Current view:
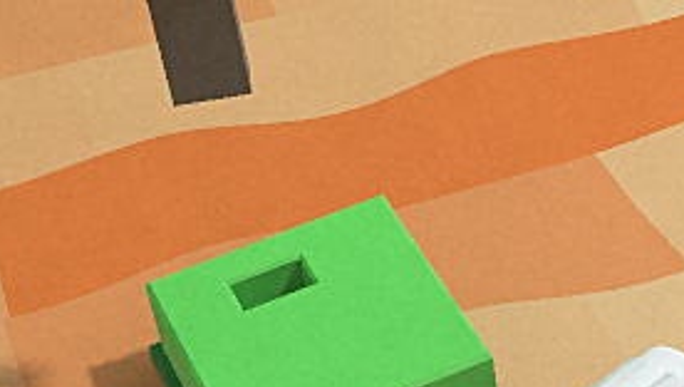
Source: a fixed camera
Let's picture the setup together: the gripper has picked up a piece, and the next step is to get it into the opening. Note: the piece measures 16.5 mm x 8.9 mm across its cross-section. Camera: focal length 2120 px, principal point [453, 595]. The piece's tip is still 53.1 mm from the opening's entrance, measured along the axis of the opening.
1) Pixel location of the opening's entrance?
[271, 282]
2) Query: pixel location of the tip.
[212, 87]
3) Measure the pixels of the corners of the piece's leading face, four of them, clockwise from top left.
[172, 81], [249, 68], [251, 93], [173, 106]
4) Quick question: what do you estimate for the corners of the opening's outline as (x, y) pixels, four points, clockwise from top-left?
[228, 282], [298, 256], [314, 281], [243, 308]
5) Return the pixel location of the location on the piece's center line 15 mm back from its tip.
[197, 27]
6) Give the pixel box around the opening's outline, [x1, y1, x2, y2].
[228, 256, 314, 308]
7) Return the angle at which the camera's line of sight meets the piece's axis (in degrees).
55
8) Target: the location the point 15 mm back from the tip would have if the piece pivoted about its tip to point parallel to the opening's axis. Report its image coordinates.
[197, 28]
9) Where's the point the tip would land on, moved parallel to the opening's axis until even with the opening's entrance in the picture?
[256, 274]
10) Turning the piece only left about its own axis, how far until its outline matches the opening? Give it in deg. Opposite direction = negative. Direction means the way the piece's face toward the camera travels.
-18
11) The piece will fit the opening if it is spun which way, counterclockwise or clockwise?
counterclockwise
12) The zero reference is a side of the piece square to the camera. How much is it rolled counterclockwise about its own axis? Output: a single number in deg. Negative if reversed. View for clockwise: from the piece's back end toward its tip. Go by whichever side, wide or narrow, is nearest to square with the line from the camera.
-6
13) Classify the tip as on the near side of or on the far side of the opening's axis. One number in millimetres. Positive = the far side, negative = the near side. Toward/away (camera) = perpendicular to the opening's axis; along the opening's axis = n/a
+3.5
